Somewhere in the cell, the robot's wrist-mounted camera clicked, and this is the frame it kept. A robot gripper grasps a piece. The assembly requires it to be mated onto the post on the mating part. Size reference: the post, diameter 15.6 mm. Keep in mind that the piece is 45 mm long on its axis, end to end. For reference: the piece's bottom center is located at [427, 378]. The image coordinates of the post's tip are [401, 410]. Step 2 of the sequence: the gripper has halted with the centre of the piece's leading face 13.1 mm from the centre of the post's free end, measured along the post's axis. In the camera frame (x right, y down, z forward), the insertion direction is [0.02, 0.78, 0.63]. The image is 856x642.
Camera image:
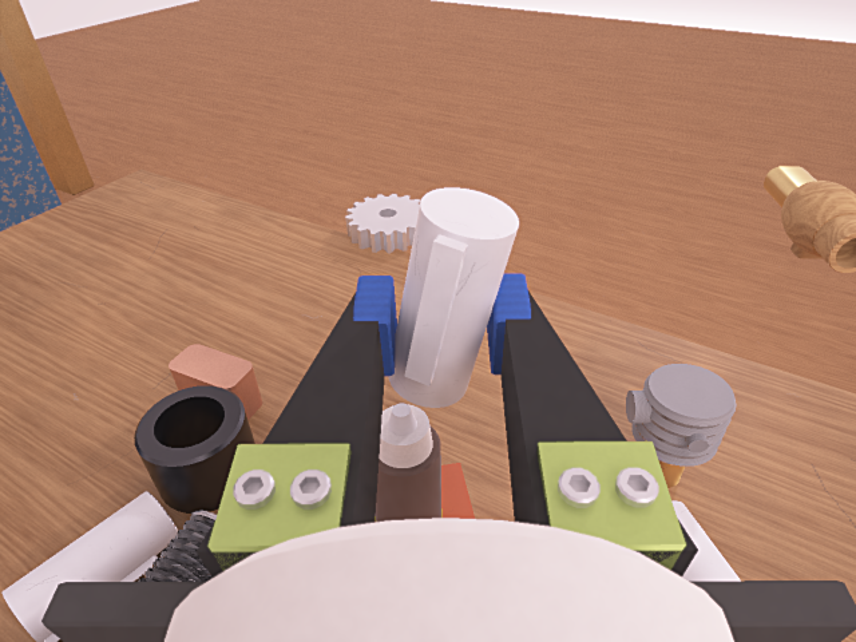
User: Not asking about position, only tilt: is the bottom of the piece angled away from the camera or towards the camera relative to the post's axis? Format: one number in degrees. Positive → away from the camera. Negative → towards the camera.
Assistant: 0.9

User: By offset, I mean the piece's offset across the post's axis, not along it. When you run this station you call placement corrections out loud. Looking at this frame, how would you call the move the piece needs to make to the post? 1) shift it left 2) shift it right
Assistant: 1

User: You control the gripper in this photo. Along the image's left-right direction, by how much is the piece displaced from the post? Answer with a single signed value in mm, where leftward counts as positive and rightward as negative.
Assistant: -7 mm

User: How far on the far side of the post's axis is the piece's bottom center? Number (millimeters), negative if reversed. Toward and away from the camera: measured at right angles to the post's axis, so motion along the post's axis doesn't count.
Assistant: -2

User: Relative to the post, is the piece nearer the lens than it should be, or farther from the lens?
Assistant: Nearer

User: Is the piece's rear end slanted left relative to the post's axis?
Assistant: No

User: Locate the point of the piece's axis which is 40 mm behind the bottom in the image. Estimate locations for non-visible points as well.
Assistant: [464, 233]

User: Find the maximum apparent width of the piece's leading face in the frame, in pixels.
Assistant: 80 px

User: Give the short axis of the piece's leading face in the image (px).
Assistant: 56 px

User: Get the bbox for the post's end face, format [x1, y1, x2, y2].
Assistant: [392, 403, 410, 416]

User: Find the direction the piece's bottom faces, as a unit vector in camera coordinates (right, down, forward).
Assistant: [-0.18, 0.76, 0.62]

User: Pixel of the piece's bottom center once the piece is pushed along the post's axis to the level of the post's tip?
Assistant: [429, 415]

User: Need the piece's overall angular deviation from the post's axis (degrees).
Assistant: 11.3°
